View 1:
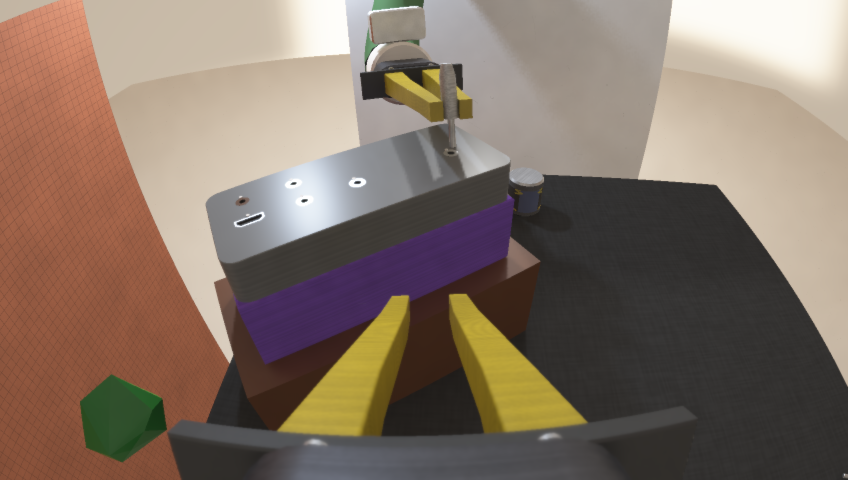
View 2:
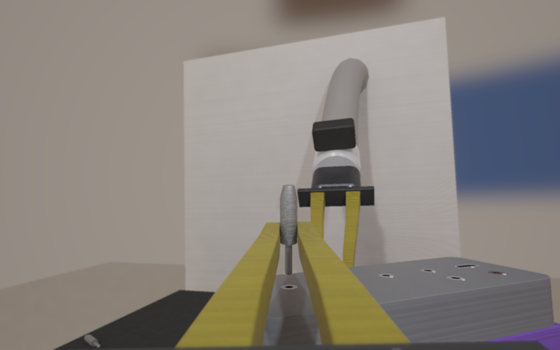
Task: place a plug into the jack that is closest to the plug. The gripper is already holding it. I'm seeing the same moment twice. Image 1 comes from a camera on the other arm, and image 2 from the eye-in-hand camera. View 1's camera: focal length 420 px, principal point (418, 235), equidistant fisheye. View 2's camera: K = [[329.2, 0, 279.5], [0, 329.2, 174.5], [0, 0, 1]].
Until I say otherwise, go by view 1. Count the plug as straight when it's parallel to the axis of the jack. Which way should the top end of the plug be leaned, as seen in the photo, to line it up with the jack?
Right
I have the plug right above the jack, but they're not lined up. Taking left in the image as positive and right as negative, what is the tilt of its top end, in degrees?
4°
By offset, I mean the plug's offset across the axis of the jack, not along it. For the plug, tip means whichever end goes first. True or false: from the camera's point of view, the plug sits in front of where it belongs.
True
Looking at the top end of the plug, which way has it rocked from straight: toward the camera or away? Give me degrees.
Away from the camera, 10°
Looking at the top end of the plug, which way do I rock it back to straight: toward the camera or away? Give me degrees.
Toward the camera, 10°
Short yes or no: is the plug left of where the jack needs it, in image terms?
No
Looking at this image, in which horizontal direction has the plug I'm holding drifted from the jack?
To the right.
